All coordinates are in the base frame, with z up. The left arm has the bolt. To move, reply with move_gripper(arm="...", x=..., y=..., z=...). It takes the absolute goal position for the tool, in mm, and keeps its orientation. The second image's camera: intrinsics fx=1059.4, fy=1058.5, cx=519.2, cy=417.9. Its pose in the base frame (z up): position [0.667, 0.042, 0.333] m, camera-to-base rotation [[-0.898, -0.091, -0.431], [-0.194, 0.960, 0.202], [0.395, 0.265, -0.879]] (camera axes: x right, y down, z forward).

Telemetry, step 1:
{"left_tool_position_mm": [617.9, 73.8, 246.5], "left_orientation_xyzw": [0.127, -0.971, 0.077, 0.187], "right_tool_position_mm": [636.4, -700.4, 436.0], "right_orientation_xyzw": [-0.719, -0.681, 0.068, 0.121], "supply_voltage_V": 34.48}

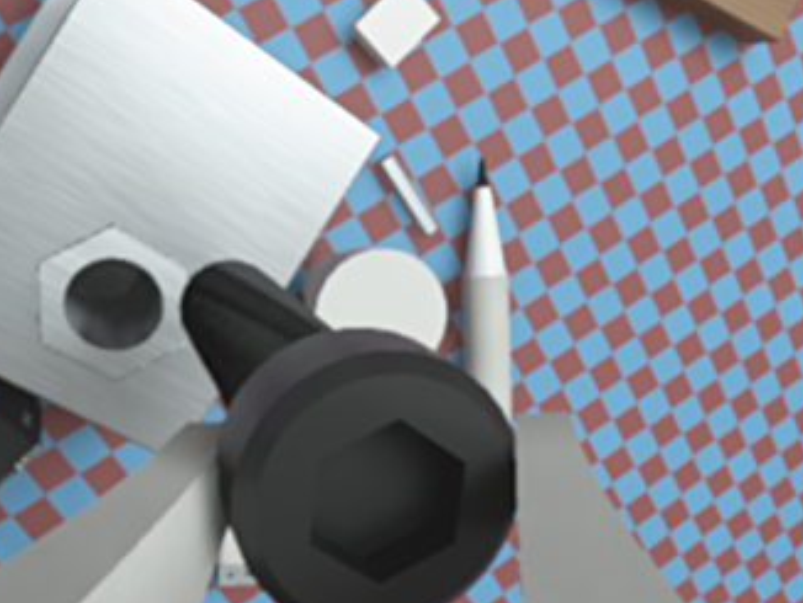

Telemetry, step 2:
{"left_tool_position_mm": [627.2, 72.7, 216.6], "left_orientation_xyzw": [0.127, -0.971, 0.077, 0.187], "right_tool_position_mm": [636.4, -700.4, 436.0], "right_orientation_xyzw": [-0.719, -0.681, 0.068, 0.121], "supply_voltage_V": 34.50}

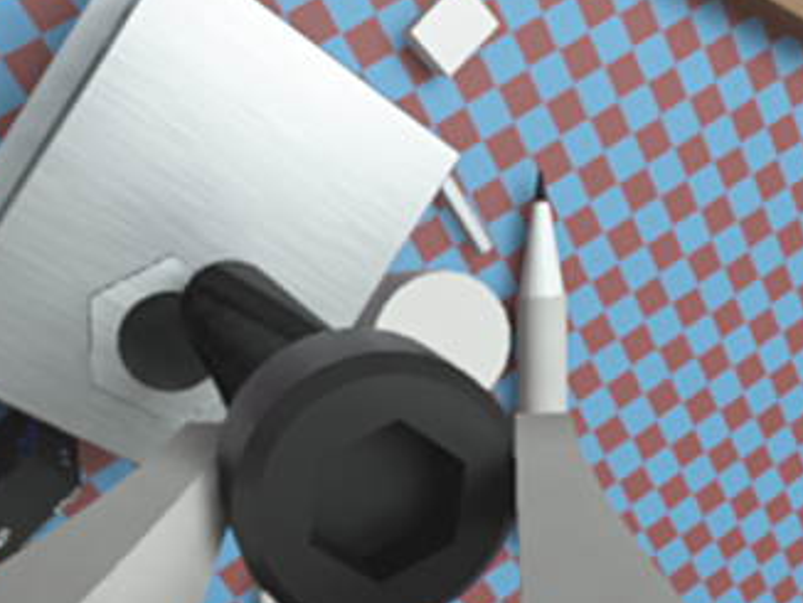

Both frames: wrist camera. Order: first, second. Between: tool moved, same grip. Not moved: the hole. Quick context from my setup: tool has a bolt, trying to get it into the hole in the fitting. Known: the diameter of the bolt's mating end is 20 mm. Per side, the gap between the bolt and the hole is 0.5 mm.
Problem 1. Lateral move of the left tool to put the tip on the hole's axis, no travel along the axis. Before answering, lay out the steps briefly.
Now at [627.2, 72.7, 216.6]
Move by [9.0, 9.5, 0.0]
x: 627.2 + 9.0 = 636.2
y: 72.7 + 9.5 = 82.2
z: 216.6 + 0.0 = 216.6
Answer: move_gripper(arm="left", x=636.2, y=82.2, z=216.6)
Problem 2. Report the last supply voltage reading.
34.50 V
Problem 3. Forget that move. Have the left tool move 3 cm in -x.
move_gripper(arm="left", x=597.2, y=72.7, z=216.6)
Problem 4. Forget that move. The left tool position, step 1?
[617.9, 73.8, 246.5]
